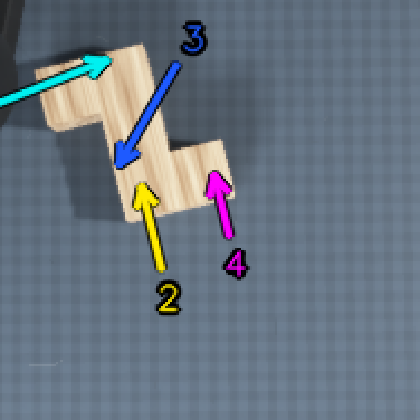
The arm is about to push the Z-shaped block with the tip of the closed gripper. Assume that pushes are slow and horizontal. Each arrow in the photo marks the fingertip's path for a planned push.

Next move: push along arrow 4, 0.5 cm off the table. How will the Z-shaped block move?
It slides, and turns counterclockwise by about 20° (seen from above).
